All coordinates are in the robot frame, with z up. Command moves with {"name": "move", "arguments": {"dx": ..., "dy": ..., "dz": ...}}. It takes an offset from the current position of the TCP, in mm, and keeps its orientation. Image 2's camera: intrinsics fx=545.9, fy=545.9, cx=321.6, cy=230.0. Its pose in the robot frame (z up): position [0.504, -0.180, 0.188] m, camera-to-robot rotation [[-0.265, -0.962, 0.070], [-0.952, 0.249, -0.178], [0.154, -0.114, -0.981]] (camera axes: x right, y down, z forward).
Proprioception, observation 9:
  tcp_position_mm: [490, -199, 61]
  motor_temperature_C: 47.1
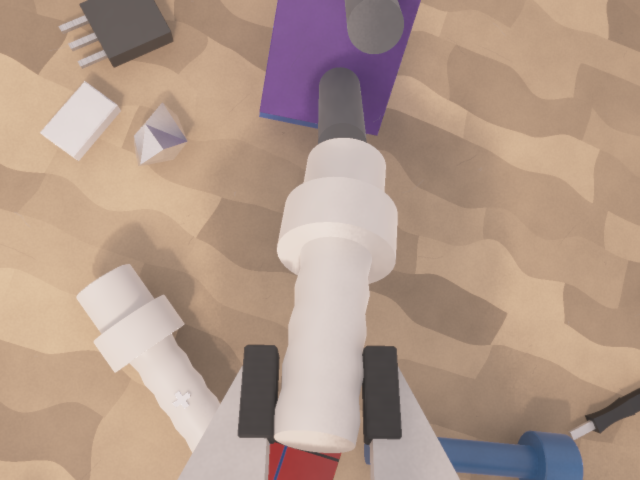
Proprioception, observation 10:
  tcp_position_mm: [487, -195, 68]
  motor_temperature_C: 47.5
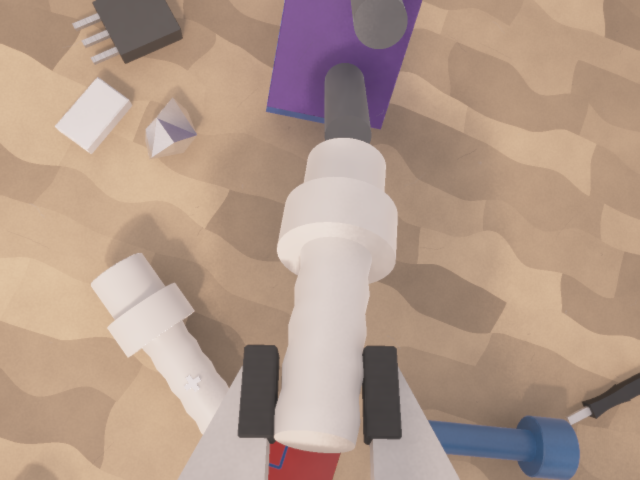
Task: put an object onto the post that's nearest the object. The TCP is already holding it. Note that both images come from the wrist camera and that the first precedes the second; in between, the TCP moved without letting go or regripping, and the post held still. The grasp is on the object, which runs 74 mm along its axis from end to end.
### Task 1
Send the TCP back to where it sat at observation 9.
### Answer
{"name": "move", "arguments": {"dx": 3, "dy": -4, "dz": -7}}
